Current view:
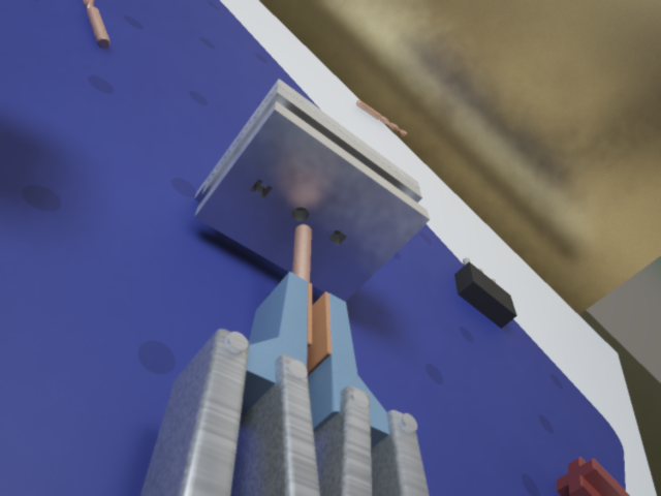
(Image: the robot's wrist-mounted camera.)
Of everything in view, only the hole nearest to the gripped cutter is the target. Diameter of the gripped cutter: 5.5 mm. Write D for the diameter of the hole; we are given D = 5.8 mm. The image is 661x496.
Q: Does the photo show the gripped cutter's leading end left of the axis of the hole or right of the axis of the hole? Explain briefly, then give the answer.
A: Leading end at (303, 230), hole at (300, 214)
Gap along the axis ≈ 7.4 mm
Pushed straight in, it lands at (303, 218)
Its miss has a component of 3.1 px right
Scale that way ≈ 2.86 px/mm
Offset = 3.1 / 2.86 = 1.1 mm
Final answer: Right
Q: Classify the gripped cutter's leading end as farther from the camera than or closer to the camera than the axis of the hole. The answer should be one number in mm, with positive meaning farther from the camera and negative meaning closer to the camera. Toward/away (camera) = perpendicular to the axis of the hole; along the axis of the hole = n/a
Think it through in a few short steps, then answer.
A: Leading end at (303, 230), hole at (300, 214)
Gap along the axis ≈ 7.4 mm
Pushed straight in, it lands at (303, 218)
Its miss has a component of 4.2 px farther from the camera
Scale that way ≈ 2.43 px/mm
Offset = 4.2 / 2.43 = 1.7 mm
Final answer: +1.7
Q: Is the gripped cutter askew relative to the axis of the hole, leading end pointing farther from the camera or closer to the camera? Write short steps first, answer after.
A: Leading end at (303, 230)
20 mm back along its center line: (301, 269)
If it were straight, that would be at (302, 265)
The difference has a component of 4.3 px farther from the camera
At about 2.56 px/mm, that's 4.3 / 2.56 = 1.7 mm
Its tail end leans asin(1.7 / 20) = 5° that way, so its leading end points closer to the camera
Final answer: Closer
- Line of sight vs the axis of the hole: 32°
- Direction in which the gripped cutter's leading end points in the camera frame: [-0.01, -0.64, 0.77]
